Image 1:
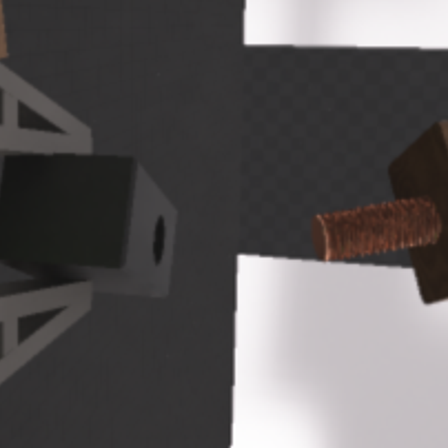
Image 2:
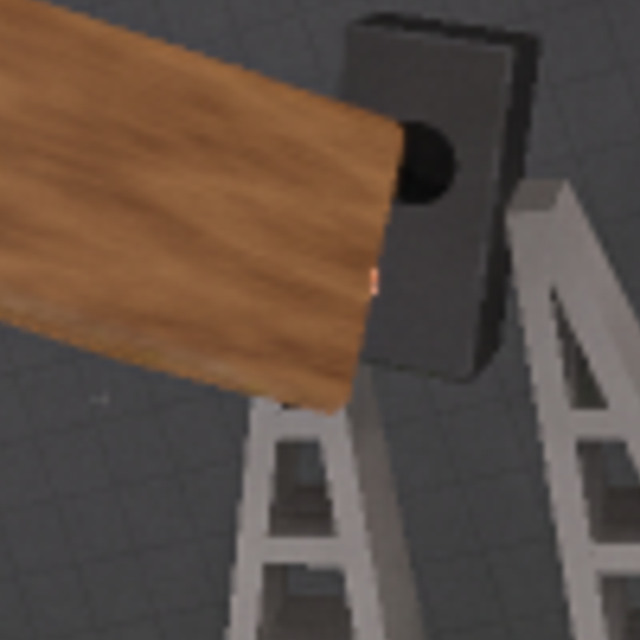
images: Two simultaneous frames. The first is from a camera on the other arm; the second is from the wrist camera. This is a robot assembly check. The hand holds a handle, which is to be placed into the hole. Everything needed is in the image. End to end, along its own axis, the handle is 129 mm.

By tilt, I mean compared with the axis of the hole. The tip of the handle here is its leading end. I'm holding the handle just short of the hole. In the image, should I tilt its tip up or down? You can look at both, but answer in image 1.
Up

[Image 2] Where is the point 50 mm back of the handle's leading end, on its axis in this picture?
(51, 175)

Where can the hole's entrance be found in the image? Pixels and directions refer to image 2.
(412, 163)

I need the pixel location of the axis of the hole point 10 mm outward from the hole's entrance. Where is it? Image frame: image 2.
(394, 173)

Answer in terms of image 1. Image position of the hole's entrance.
(159, 240)

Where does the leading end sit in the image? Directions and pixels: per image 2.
(339, 272)

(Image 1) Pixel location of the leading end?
(318, 238)

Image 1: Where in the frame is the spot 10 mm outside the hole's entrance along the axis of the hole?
(215, 244)

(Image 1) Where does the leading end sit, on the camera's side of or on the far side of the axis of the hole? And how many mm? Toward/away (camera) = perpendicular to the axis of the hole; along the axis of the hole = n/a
Camera's side, 7.3 mm

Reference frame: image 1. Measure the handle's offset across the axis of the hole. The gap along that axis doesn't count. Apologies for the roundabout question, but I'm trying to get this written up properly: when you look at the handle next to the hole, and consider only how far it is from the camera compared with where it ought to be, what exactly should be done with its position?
Move it farther from the camera

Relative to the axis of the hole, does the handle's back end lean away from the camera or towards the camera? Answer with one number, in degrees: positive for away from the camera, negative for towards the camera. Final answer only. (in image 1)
17

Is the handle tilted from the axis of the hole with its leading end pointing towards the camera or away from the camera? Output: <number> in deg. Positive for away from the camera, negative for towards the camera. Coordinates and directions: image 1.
-17

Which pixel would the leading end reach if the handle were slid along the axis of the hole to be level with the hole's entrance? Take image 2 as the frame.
(395, 233)

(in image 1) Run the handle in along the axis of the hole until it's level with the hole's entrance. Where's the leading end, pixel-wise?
(150, 227)

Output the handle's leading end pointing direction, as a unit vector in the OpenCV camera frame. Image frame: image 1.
[-0.98, 0.16, -0.10]

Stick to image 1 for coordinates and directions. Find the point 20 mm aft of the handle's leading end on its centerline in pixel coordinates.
(437, 217)

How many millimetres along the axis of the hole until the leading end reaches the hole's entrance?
27.4 mm
